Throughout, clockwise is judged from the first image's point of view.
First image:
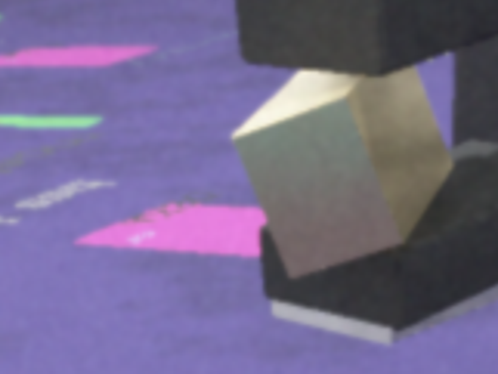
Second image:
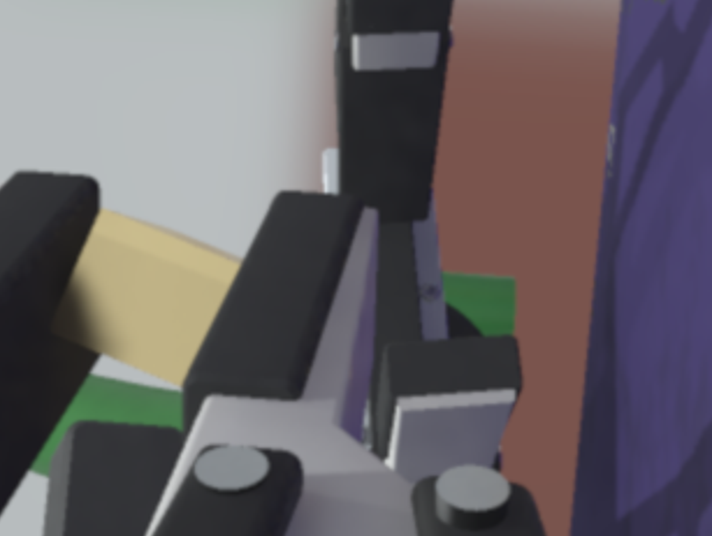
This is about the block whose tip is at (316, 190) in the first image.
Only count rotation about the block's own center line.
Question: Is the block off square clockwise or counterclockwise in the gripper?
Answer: counterclockwise
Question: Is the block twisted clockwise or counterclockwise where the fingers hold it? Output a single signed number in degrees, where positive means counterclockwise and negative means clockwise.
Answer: 17
